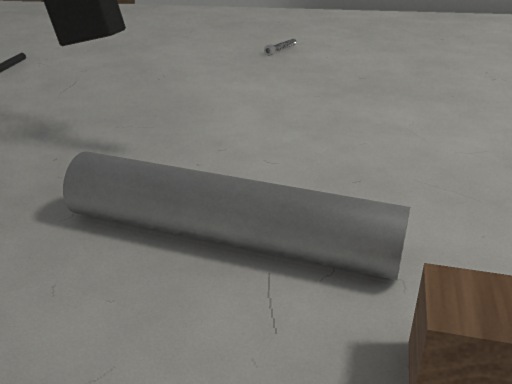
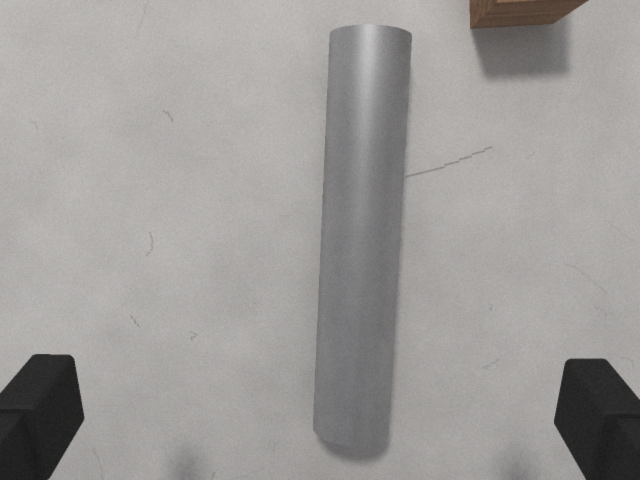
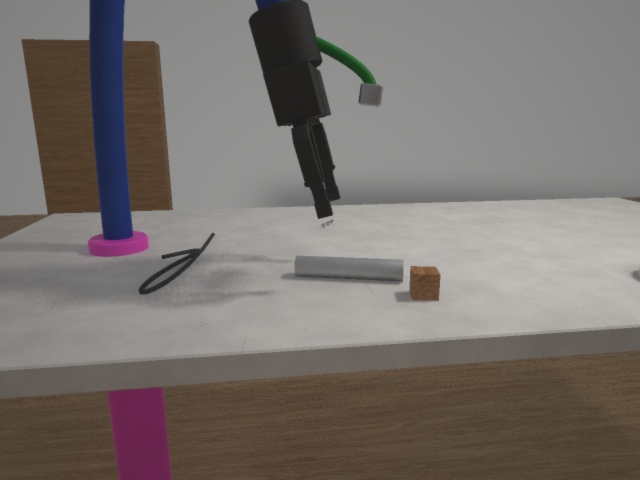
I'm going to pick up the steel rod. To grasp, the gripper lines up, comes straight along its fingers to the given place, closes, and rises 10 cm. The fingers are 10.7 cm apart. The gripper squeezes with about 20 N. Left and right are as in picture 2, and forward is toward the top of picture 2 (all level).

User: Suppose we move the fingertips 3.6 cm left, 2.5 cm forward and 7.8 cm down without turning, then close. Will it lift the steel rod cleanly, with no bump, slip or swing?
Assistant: No.
